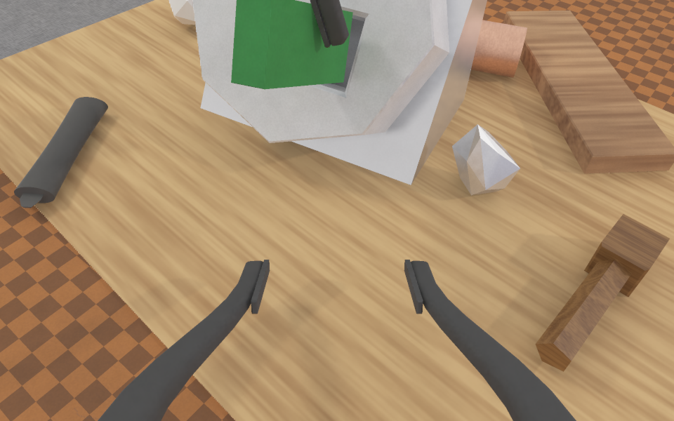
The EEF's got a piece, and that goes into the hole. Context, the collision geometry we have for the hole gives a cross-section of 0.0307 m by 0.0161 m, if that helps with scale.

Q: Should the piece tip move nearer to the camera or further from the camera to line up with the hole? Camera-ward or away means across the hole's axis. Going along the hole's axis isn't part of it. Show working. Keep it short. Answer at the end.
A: Tip at (334, 45), hole at (336, 50)
Gap along the axis ≈ 6.4 mm
Pushed straight in, it lands at (340, 47)
Its miss has a component of 3.4 px nearer to the camera
Scale that way ≈ 2.22 px/mm
Offset = 3.4 / 2.22 = 1.5 mm
So: further

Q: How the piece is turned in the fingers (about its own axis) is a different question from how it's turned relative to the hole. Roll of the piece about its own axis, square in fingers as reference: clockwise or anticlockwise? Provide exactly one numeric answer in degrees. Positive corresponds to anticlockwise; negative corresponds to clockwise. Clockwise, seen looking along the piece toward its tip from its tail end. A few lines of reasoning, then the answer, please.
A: Across its tip, its midline runs from (330, 79) to (339, 10)
Square in the fingers, that would run from (339, 79) to (329, 10)
So it's rolled about 17° clockwise
So: -17

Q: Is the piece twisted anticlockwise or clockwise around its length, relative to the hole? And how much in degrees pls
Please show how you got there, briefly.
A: Across its tip, its midline runs from (330, 79) to (339, 10)
Matched to the hole, that would run from (326, 78) to (342, 11)
So it's rolled about 7° anticlockwise
So: anticlockwise, 7°

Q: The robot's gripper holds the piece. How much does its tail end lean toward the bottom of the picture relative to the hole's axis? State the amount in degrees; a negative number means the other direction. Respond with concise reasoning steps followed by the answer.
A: Tip at (334, 45)
50 mm back along its center line: (270, 42)
If it were straight, that would be at (274, 28)
The difference has a component of 13.6 px toward the bottom of the picture
At about 3.26 px/mm, that's 13.6 / 3.26 = 4.2 mm
Its tail end leans asin(4.2 / 50) = 5° that way, so its tip points toward the top of the picture
So: 5

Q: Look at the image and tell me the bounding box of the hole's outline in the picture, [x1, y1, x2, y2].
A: [310, 8, 364, 92]

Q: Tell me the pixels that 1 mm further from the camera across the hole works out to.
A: 2.2

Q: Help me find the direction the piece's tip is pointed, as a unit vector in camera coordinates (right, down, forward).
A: [0.41, -0.25, 0.88]
